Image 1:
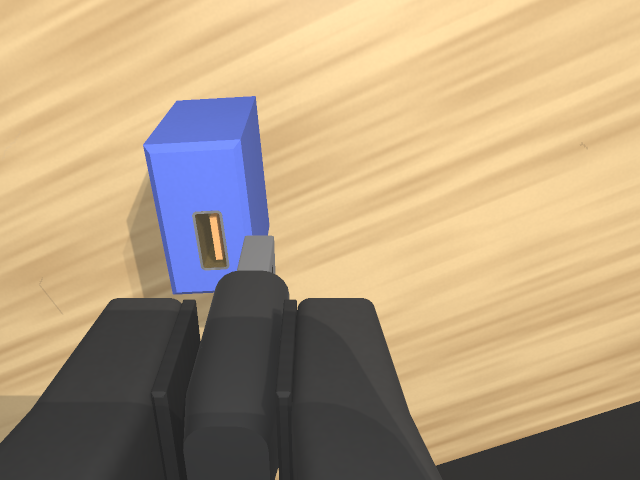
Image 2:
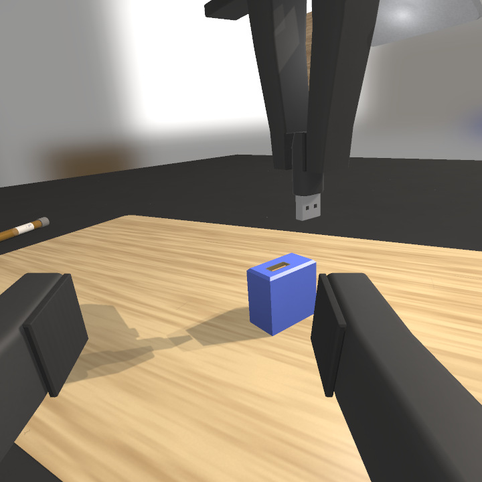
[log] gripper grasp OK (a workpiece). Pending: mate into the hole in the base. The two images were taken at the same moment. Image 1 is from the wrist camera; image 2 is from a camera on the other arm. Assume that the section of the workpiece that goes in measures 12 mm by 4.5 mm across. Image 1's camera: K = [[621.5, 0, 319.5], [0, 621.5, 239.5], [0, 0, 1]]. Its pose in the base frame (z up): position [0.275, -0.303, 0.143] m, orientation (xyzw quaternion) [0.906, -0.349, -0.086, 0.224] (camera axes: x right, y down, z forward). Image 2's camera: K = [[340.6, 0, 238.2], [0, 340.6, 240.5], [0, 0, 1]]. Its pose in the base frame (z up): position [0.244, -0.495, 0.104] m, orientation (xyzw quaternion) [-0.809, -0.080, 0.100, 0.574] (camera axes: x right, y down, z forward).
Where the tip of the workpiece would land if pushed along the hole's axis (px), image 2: [308, 268]
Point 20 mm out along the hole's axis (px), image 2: [276, 230]
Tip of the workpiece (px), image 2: [308, 217]
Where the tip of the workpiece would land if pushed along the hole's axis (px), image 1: [272, 199]
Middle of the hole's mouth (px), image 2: [278, 266]
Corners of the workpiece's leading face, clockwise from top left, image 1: [244, 234], [274, 234], [276, 301], [248, 301]
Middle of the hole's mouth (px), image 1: [211, 241]
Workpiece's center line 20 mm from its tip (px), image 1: [248, 348]
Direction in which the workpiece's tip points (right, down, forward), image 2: [0.07, 0.94, 0.32]
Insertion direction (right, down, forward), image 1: [0.00, -0.47, 0.88]

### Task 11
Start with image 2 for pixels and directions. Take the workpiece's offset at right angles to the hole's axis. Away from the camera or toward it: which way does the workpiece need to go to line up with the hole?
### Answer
away

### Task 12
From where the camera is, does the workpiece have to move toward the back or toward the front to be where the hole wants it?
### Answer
back
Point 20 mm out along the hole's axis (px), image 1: [193, 295]
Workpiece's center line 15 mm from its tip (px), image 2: [308, 186]
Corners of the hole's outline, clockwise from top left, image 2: [266, 268], [283, 262], [289, 264], [272, 271]
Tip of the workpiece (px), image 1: [261, 268]
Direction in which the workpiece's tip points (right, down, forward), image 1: [0.00, -0.47, 0.88]
